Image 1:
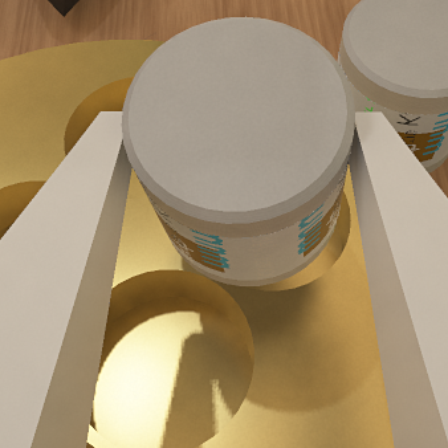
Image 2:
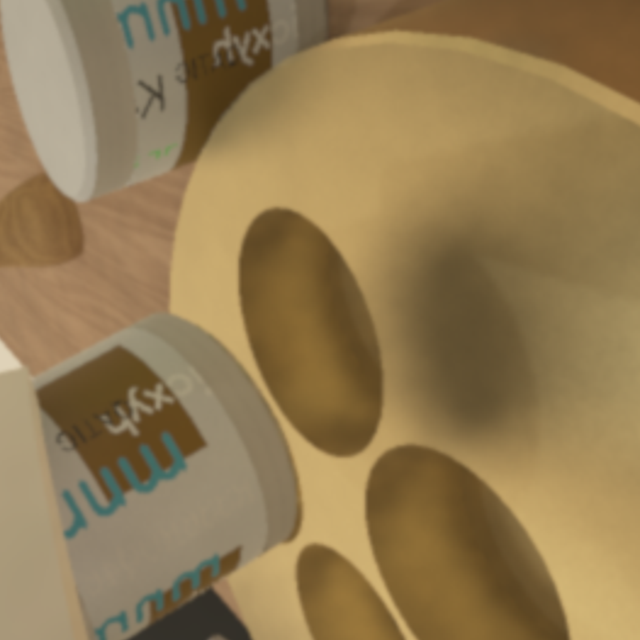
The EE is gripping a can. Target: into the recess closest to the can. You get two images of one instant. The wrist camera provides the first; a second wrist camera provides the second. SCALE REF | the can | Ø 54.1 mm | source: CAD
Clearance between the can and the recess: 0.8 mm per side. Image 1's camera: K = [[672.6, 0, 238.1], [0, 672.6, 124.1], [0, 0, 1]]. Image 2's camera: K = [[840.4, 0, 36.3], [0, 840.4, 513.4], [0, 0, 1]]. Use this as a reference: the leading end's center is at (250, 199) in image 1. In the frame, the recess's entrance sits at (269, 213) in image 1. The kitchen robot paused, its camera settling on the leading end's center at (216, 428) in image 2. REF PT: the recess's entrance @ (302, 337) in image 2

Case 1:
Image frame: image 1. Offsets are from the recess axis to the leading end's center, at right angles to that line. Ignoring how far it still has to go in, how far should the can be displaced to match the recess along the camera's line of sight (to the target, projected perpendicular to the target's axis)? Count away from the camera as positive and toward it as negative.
+10 mm
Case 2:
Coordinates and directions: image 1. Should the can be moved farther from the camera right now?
Yes
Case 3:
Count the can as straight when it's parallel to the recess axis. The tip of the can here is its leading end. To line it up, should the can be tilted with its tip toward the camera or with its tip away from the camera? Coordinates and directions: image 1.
Tilt it 8° with its tip toward the camera.
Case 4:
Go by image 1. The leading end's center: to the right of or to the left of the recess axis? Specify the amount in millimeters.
left, 7 mm
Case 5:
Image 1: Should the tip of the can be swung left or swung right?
It should be swung left.
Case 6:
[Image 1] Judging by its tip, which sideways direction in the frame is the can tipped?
Right
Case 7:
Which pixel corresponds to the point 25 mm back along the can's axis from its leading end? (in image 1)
(245, 167)
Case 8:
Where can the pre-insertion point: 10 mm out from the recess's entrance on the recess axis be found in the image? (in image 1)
(271, 199)
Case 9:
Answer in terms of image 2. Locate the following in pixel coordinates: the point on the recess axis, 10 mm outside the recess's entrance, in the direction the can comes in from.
(261, 353)
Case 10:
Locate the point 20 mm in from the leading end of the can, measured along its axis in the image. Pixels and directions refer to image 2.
(136, 474)
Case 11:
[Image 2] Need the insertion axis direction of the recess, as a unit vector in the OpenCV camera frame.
[0.92, -0.37, 0.10]
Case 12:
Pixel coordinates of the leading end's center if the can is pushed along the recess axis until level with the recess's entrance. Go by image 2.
(329, 383)
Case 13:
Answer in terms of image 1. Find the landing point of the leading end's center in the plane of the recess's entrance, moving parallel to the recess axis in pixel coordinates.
(249, 238)
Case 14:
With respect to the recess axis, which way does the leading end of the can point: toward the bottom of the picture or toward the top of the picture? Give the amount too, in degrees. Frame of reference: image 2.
up, 8 deg
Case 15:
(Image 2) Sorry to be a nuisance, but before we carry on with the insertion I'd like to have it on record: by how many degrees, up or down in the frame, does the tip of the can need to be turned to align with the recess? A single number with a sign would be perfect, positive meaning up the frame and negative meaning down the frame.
-8°
